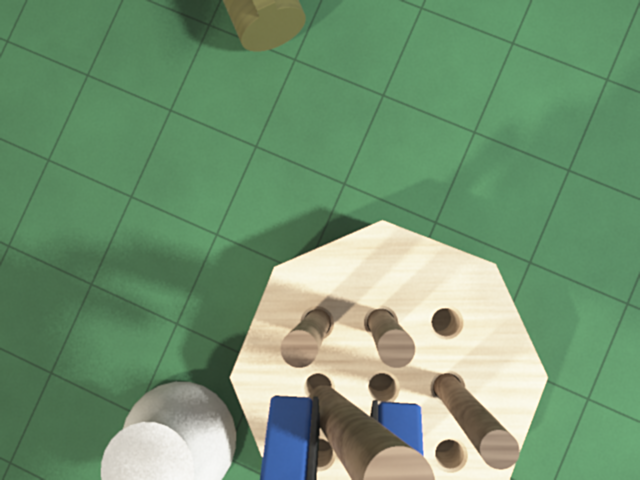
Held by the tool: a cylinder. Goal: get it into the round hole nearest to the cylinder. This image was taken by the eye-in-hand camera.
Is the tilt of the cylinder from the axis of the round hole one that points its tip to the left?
yes

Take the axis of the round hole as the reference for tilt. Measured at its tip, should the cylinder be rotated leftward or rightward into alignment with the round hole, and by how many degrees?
Rightward, 10°

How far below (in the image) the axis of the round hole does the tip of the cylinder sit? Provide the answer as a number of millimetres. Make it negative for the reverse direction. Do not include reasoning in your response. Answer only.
-5.5

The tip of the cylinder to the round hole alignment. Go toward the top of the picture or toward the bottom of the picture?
down

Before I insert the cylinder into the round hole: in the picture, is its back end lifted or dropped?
Lifted

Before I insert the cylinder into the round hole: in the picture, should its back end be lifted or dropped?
Dropped
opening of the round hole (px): (317, 387)
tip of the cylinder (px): (323, 402)
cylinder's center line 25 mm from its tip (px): (336, 416)
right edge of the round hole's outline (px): (332, 388)
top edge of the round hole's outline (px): (317, 373)
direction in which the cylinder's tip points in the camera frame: [-0.11, 0.19, 0.98]

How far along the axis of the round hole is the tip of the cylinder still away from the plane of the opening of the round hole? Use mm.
Hard to tell from nearly end-on: roughly 31 to 50 mm. A side view would settle it.
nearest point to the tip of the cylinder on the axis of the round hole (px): (307, 423)
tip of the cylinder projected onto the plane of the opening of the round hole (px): (330, 371)
